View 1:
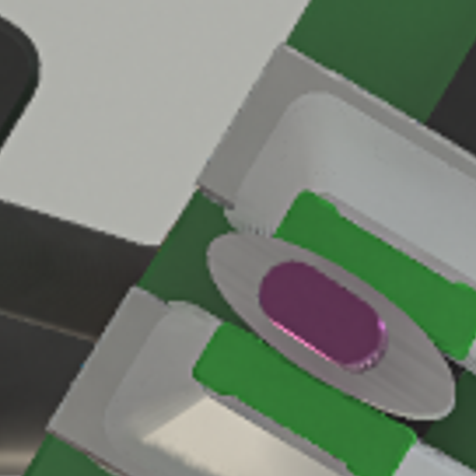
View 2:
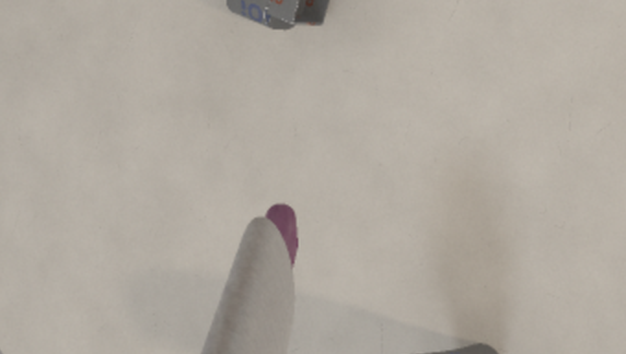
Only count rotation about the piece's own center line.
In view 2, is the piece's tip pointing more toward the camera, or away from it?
Away

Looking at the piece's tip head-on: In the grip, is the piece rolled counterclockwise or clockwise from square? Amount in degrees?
3° clockwise
